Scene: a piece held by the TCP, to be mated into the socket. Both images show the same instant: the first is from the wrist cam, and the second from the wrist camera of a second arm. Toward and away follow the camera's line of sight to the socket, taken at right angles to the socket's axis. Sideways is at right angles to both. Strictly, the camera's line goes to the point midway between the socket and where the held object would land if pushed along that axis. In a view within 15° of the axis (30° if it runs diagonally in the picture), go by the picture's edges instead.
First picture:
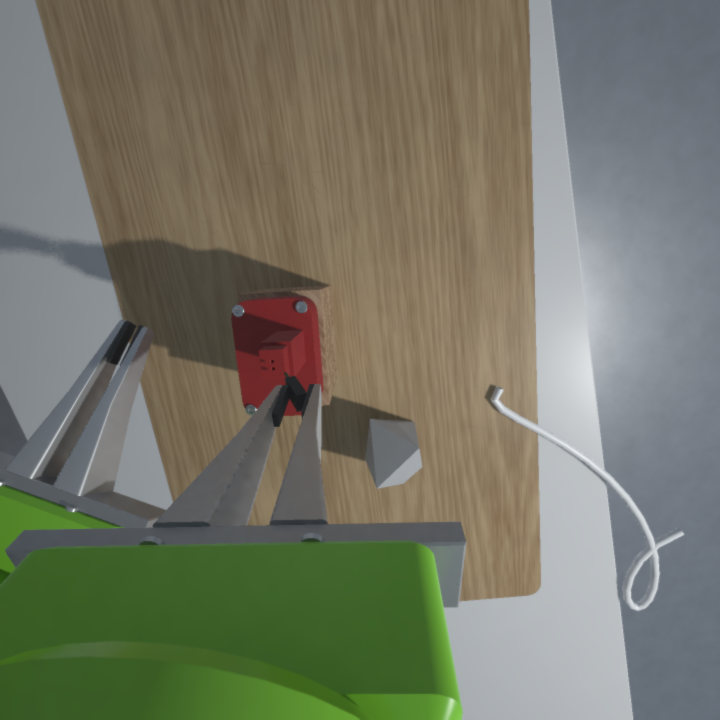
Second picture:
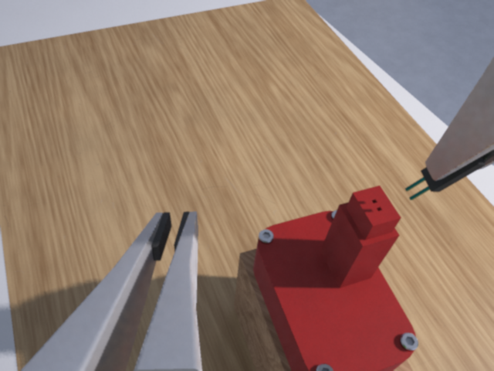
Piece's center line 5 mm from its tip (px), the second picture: [420, 187]
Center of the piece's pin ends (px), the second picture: [408, 194]
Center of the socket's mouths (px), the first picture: [272, 365]

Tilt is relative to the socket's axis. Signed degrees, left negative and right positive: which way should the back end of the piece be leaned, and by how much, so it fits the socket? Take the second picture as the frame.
-24.2°
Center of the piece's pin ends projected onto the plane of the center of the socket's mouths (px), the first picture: [289, 371]
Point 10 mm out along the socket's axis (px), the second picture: [385, 188]
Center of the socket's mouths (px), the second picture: [376, 204]
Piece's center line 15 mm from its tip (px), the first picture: [294, 390]
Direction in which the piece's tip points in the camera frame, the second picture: [-0.53, 0.49, 0.69]

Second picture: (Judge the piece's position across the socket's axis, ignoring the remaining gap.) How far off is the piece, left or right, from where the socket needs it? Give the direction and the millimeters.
7.5 mm right

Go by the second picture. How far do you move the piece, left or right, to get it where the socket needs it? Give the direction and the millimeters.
7.5 mm left

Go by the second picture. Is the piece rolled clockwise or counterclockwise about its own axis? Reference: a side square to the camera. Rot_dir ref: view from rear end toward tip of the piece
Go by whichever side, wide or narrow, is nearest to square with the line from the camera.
Clockwise
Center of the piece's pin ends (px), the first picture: [285, 376]
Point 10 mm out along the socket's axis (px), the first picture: [266, 370]
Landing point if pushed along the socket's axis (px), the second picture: [400, 207]
